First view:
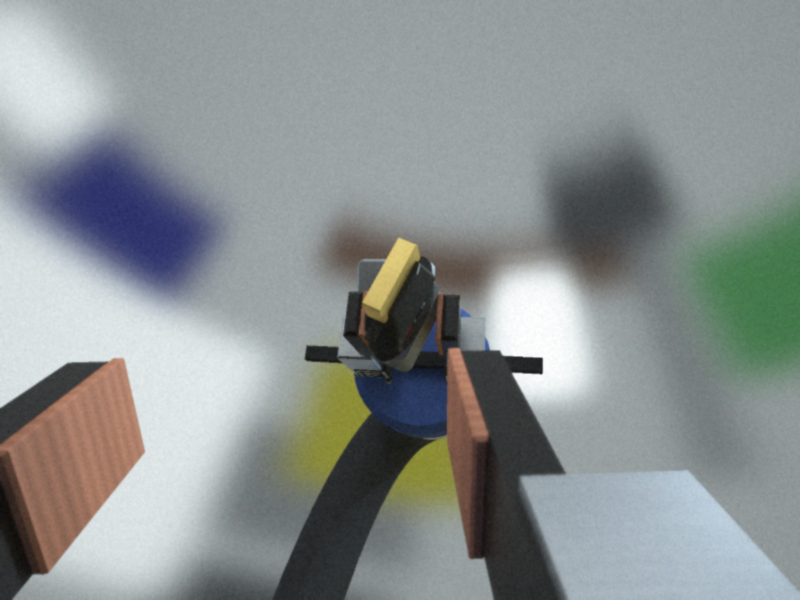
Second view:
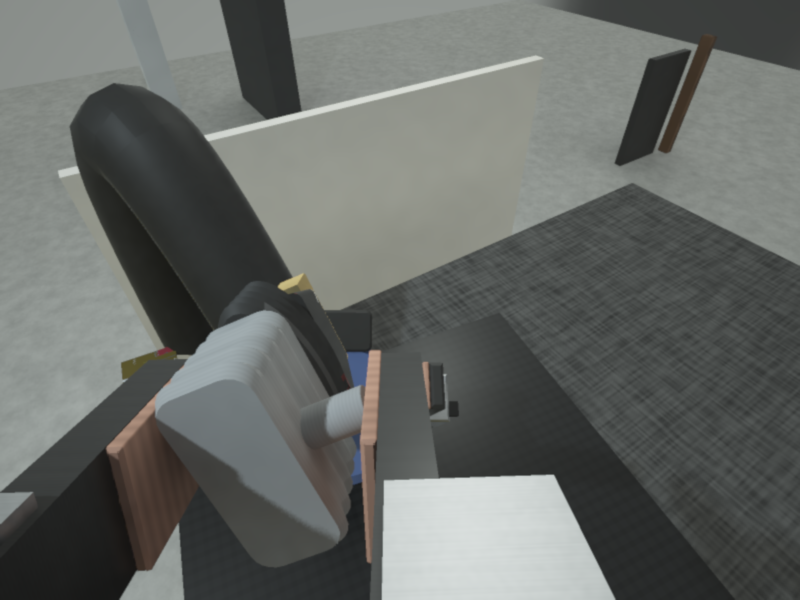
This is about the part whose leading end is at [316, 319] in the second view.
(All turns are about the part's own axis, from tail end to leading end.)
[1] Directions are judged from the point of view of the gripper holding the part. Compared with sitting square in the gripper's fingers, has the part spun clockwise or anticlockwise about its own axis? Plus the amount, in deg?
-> 22.0° anticlockwise
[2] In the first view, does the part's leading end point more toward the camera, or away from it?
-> Toward
